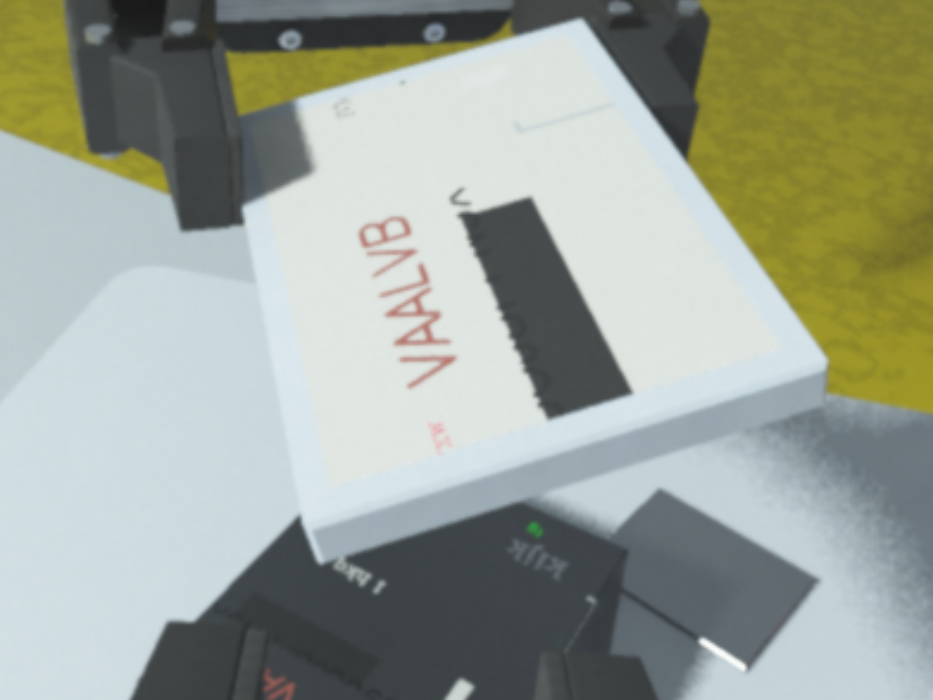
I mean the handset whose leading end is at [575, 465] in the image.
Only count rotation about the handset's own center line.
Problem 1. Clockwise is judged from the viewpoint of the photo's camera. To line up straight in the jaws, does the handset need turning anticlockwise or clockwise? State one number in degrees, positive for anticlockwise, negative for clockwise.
-14
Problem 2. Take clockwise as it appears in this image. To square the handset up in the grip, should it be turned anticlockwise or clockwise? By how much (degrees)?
clockwise, 14°
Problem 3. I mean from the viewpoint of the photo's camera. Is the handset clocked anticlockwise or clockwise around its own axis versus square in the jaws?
anticlockwise
